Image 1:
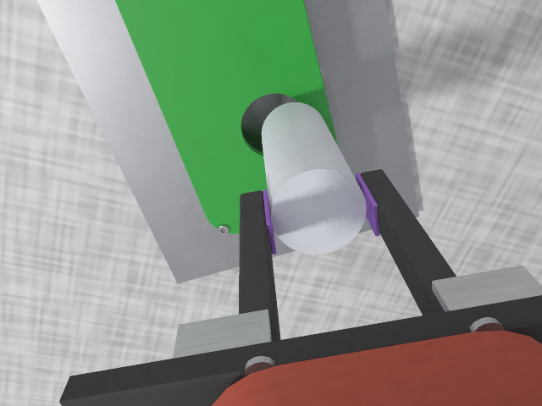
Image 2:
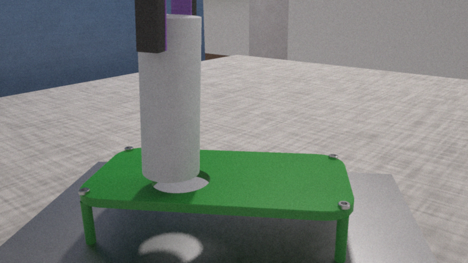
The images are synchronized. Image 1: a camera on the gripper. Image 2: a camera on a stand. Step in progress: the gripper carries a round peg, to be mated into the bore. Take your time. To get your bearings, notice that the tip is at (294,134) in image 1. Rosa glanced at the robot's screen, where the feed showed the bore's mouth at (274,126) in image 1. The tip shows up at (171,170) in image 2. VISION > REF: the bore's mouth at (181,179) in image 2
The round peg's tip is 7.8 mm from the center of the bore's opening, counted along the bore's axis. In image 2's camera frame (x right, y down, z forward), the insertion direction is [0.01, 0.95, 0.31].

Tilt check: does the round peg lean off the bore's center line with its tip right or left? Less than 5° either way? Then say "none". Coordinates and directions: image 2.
none
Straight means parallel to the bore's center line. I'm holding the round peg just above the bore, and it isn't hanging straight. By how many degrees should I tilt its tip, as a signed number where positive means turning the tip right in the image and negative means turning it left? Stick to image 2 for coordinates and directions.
3°
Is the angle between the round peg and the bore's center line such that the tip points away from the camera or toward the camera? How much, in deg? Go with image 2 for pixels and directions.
away, 1°
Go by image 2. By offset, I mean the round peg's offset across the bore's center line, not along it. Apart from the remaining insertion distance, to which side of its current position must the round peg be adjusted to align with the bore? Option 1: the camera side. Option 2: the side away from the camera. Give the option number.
2
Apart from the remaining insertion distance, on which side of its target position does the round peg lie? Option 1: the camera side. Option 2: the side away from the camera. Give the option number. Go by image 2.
1
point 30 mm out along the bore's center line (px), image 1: (281,154)
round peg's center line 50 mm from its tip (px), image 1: (309,183)
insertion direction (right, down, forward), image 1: [-0.08, -0.48, 0.87]
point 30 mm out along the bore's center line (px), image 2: (177,122)
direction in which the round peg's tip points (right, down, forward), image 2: [-0.04, 0.95, 0.32]
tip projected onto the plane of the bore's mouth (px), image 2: (172,185)
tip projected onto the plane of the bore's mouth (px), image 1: (291,127)
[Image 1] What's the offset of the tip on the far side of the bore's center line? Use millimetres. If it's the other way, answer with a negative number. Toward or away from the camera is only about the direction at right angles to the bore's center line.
3
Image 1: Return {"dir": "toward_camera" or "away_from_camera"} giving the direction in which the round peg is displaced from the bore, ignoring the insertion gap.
{"dir": "away_from_camera"}
